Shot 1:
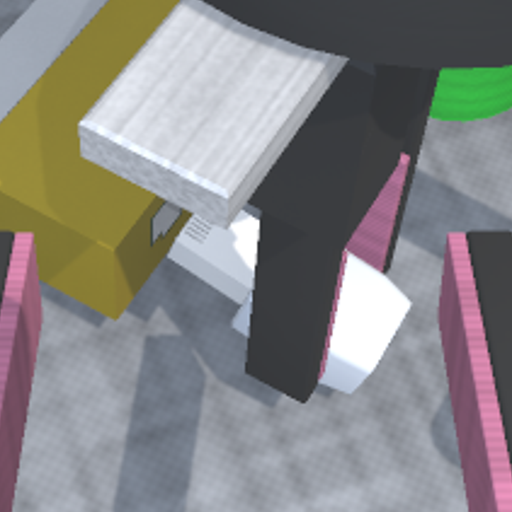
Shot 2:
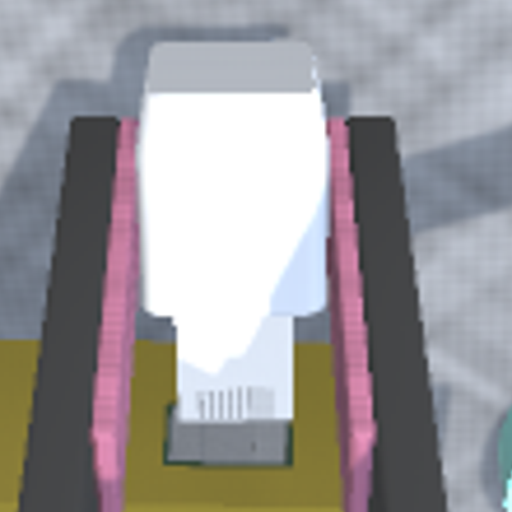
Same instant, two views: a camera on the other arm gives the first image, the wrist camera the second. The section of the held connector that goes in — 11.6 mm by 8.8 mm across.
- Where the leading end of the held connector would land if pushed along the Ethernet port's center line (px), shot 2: (235, 425)
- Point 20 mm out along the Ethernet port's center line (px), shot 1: (276, 259)
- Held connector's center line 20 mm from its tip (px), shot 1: (289, 288)
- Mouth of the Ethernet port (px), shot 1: (172, 205)
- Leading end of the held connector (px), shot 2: (235, 402)
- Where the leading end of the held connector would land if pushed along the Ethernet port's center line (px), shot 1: (169, 212)
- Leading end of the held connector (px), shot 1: (188, 222)
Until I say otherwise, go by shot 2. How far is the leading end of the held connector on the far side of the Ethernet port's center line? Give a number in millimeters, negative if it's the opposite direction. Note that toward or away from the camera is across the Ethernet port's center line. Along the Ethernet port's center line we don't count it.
1.2
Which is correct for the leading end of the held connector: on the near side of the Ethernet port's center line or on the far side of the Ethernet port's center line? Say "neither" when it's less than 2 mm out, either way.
neither
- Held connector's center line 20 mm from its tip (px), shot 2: (233, 235)
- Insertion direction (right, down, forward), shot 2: [0.00, 0.79, 0.62]
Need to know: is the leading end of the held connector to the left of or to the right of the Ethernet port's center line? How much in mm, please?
Right, 0.8 mm
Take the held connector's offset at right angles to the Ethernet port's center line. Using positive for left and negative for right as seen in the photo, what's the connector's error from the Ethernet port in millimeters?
-0.8 mm
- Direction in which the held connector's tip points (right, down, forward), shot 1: [-0.83, -0.55, 0.04]
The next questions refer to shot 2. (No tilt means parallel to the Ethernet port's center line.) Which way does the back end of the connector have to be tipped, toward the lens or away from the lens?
Toward the lens
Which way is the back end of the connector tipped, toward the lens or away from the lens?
Away from the lens
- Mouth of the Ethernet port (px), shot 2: (228, 434)
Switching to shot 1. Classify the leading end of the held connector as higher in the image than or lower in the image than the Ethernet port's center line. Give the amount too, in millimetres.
Lower, 1.3 mm
